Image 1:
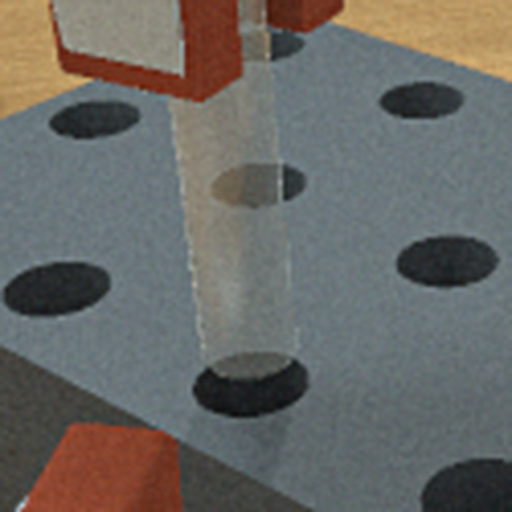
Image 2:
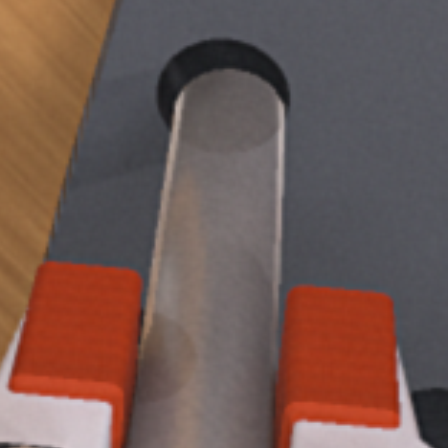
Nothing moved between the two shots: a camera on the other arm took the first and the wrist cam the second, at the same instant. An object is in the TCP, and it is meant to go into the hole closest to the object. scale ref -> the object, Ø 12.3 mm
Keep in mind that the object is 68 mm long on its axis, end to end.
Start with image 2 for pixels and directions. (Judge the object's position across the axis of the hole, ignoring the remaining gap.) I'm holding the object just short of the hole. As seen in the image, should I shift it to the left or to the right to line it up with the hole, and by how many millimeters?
To the left, 1.0 mm

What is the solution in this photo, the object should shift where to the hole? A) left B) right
A
